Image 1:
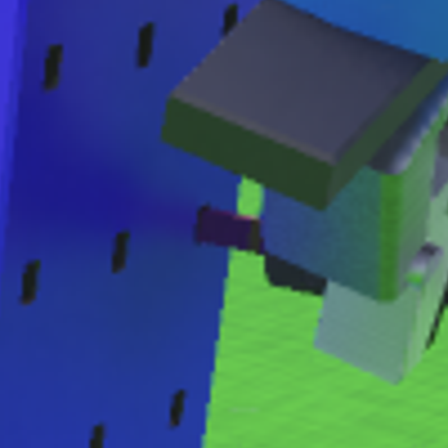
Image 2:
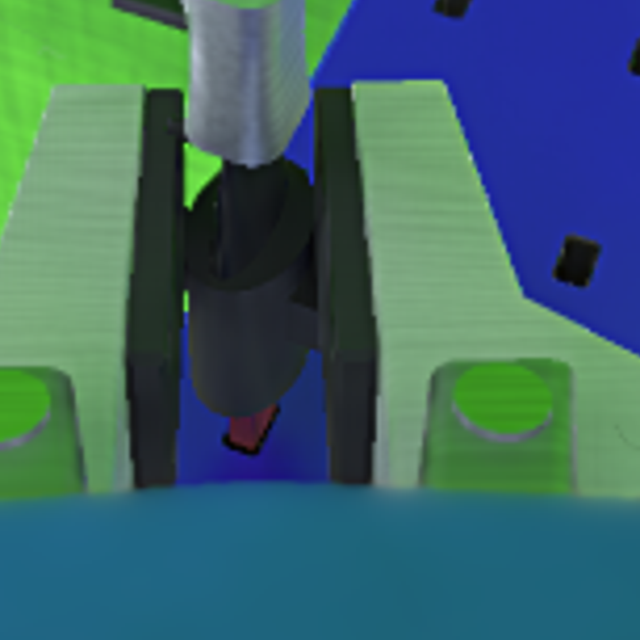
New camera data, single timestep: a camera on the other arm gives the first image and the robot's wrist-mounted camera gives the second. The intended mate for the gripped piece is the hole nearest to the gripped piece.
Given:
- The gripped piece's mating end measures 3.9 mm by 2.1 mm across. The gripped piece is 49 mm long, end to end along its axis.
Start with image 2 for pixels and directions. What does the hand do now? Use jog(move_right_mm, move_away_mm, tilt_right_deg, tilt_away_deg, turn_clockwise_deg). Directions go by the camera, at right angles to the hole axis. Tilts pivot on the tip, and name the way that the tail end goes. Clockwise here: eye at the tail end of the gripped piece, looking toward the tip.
jog(-0.1, 0.1, 0, 0, 0)

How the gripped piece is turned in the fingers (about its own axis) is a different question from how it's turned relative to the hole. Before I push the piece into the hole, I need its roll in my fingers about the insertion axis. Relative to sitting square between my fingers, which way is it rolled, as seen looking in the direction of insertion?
Clockwise
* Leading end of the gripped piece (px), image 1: [203, 224]
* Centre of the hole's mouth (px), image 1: [202, 224]
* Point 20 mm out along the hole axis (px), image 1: [356, 256]
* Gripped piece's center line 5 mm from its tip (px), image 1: [240, 232]
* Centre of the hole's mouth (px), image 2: [250, 424]
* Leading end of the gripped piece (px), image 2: [252, 424]
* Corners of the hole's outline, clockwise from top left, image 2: [246, 393], [278, 406], [255, 456], [222, 443]
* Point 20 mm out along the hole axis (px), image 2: [249, 271]
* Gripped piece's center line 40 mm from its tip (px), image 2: [248, 69]
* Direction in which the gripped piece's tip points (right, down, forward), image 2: [-0.01, 0.67, 0.74]
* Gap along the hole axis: 0.2 mm
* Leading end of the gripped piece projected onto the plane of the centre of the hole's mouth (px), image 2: [252, 425]
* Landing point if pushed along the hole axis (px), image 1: [201, 224]
